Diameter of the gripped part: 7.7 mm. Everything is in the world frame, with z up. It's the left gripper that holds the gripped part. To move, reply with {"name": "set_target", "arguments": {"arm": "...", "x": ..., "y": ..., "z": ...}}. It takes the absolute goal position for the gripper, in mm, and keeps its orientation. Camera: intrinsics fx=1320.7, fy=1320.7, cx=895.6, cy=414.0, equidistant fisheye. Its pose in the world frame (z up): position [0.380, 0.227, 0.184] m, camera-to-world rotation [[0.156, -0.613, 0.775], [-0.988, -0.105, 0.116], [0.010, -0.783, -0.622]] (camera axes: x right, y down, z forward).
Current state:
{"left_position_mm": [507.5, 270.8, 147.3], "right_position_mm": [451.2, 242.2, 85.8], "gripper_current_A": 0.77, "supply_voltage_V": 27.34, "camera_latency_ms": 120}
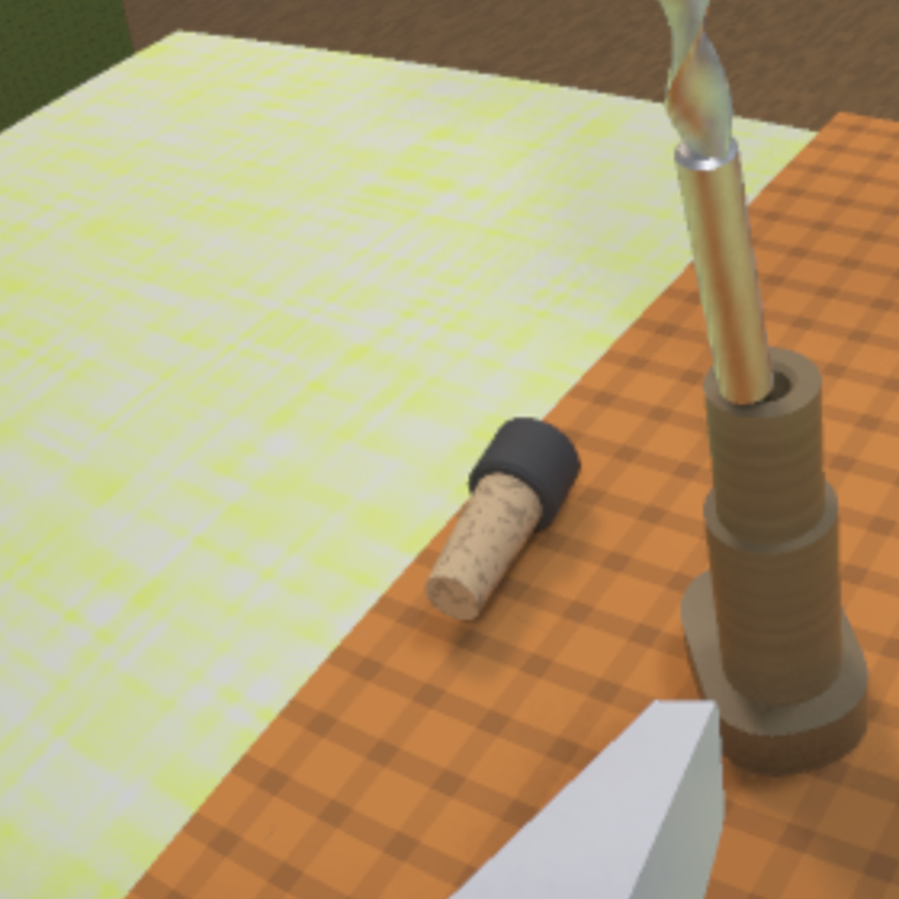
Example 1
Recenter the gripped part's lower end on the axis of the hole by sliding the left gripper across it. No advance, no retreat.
{"name": "set_target", "arguments": {"arm": "left", "x": 512.0, "y": 269.8, "z": 147.3}}
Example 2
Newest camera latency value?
120 ms
